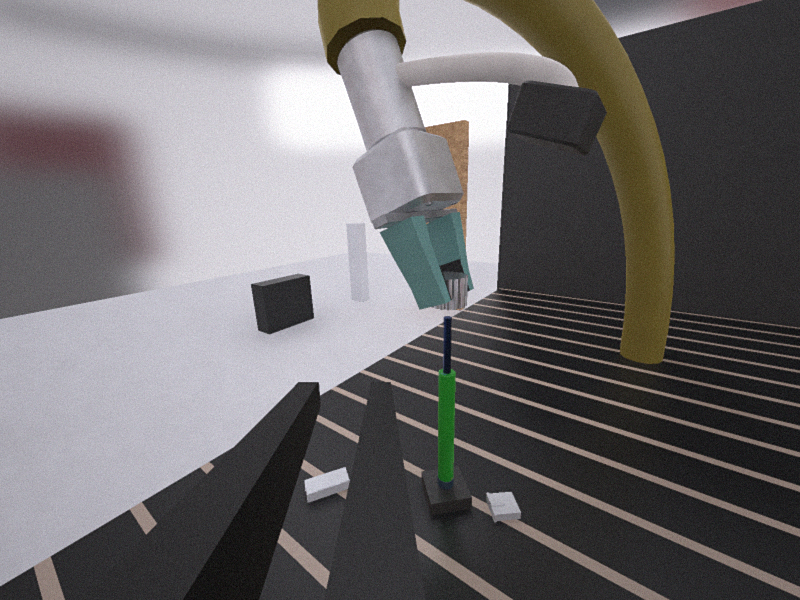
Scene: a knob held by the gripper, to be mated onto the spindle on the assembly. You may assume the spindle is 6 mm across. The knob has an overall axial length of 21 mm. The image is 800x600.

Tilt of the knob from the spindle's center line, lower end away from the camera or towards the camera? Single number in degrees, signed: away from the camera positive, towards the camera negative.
0

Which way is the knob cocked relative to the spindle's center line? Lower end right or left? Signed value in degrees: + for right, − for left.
0

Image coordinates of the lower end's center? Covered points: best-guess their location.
[447, 304]

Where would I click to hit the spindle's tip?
[447, 317]

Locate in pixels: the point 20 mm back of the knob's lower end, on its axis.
[448, 277]

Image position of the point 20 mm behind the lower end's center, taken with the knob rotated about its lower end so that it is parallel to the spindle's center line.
[448, 277]

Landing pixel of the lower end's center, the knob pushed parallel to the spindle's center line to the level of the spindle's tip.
[447, 317]
